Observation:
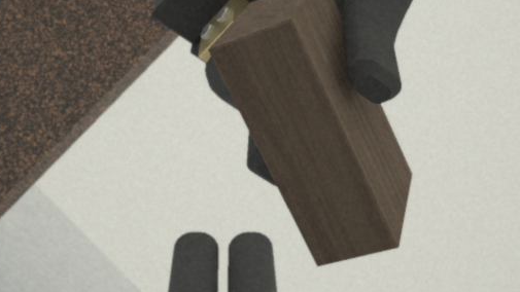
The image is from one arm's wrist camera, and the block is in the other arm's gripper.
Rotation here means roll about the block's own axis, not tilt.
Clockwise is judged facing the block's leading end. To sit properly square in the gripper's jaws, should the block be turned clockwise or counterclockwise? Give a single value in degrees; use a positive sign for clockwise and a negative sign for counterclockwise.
-23
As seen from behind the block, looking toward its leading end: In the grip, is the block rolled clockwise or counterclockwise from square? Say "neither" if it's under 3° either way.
counterclockwise
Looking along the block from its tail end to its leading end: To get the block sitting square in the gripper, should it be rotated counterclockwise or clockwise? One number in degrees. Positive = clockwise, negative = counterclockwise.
23
